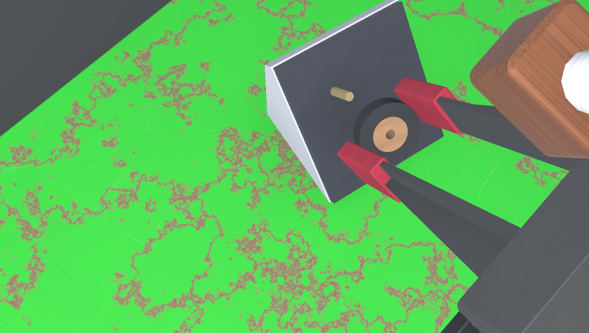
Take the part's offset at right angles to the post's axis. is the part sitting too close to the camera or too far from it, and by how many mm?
too far from the camera, 24.4 mm
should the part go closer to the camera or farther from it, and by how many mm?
closer to the camera, 24.4 mm
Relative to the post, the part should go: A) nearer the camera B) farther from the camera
A
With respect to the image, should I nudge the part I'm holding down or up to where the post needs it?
up
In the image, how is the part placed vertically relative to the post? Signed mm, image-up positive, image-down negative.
-9.2 mm
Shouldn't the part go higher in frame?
Yes
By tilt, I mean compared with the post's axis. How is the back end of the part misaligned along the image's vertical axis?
Tilted down
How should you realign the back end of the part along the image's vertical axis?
Tilt it up
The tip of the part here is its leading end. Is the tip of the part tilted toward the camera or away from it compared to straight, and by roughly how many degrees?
Away from the camera, 5°
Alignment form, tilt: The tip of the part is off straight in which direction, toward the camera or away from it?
The tip is off straight by 5° away from the camera.
